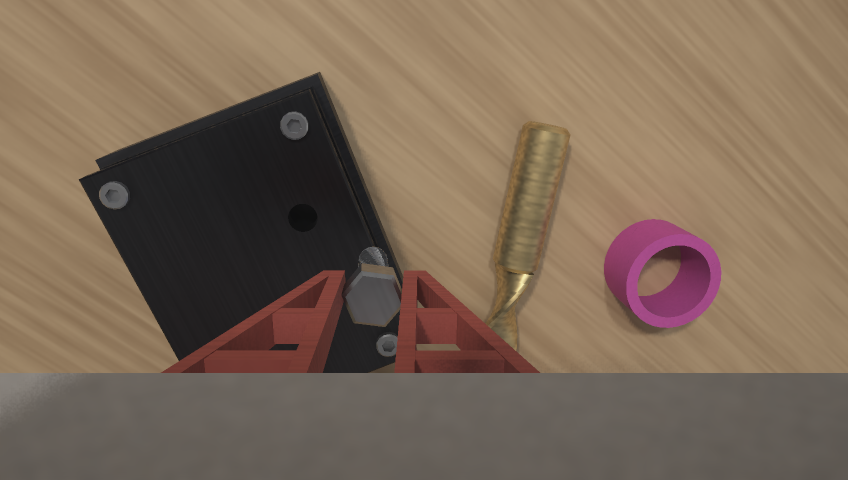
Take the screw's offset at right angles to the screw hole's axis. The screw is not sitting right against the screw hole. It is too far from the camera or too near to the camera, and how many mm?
Too far from the camera, by 4.2 mm.

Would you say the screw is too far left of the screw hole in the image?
No

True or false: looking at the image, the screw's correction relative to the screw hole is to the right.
False

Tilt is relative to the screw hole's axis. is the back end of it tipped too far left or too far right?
left

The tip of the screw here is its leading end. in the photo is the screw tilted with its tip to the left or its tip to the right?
right

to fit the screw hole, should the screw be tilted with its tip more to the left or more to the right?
left
